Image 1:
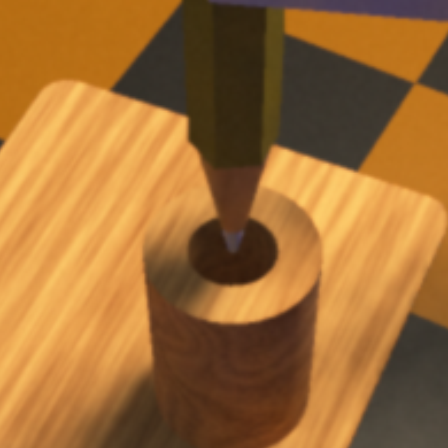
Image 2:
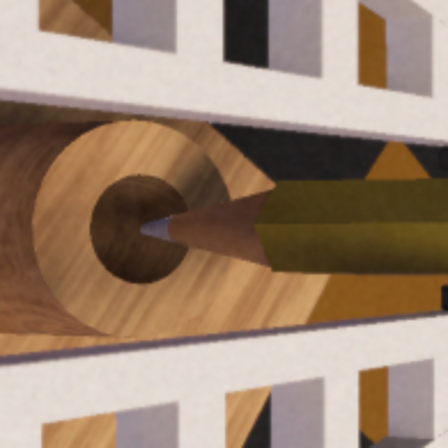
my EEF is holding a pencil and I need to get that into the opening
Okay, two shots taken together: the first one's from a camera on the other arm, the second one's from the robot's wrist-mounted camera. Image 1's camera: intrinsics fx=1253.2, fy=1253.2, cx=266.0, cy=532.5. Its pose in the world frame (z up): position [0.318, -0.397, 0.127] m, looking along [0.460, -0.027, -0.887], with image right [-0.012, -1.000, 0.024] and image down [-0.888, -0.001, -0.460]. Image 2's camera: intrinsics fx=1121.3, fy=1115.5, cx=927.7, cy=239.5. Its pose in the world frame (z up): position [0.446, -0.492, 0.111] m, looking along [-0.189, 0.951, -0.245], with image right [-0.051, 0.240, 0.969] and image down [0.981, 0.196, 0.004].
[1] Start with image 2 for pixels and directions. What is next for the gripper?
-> It's lined up and straight, so guide it straight in.
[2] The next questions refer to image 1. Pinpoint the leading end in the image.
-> (233, 249)
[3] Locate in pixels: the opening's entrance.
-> (232, 250)
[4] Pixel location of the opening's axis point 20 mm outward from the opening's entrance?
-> (233, 136)
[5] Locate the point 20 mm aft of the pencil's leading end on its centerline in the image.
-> (233, 136)
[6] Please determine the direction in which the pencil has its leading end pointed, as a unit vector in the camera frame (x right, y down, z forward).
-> [-0.03, 0.46, 0.89]
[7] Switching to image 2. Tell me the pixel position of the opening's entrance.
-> (143, 229)
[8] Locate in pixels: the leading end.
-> (144, 229)
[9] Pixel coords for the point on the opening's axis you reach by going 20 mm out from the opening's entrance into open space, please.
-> (296, 229)
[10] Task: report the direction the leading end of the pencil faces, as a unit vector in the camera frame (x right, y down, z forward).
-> [-0.97, 0.00, 0.25]
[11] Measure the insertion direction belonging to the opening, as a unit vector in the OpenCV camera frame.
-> [-0.97, 0.00, 0.25]
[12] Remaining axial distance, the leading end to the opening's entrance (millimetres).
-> 0 mm
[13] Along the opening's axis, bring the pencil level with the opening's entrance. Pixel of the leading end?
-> (143, 229)
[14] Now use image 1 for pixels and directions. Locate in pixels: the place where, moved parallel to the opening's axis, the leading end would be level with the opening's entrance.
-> (233, 250)
